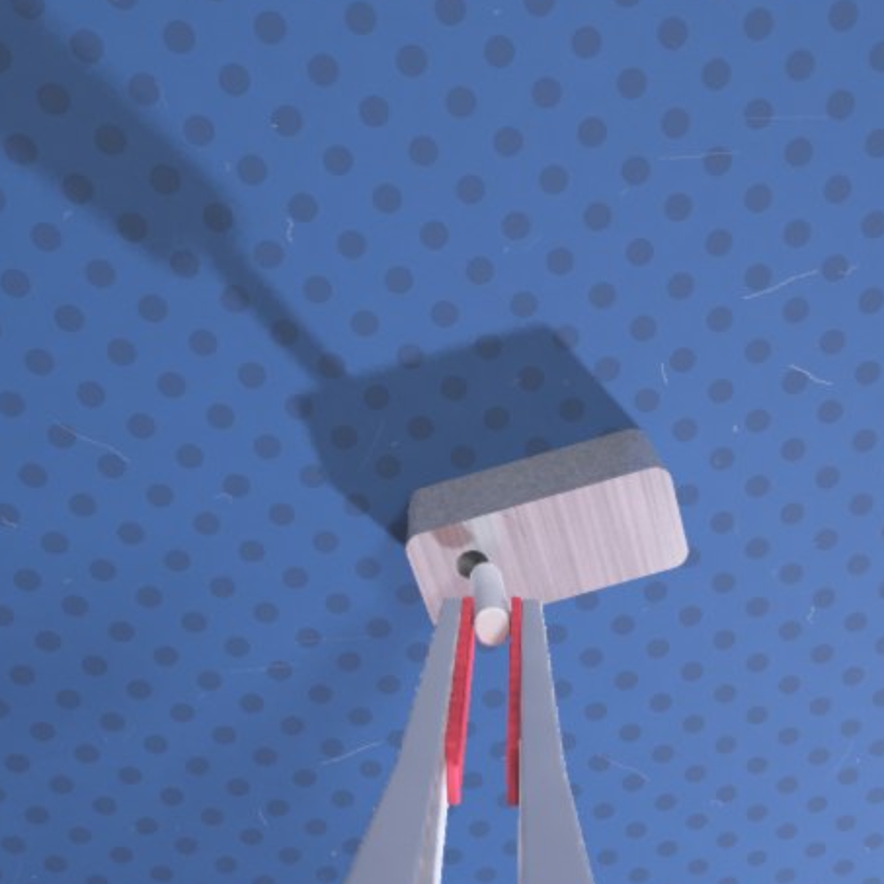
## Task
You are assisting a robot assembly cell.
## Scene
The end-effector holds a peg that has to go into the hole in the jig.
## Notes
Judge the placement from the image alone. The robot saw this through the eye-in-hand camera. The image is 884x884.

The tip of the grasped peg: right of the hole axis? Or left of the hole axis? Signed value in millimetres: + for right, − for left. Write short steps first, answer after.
Tip at (485,577), hole at (472,564)
Gap along the axis ≈ 4.6 mm
Pushed straight in, it lands at (484,565)
Its miss has a component of 11.9 px right
Scale that way ≈ 4.5 px/mm
Offset = 11.9 / 4.5 = 2.6 mm
Answer: 2.6

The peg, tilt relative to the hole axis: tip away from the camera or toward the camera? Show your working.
If it were straight, the peg would be seen about 35° from end-on
It's seen about 17° from end-on
Its tail end leans 35 - 17 = 18° toward the camera, so its tip points away from the camera
Answer: away
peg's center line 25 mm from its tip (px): (491,617)
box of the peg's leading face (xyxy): [472, 564, 499, 591]
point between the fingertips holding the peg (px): (492,620)
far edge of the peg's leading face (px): (486,591)
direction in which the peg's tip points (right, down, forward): [-0.06, 0.03, 1.00]
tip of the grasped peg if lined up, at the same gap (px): (473,577)
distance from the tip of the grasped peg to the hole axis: 2.7 mm
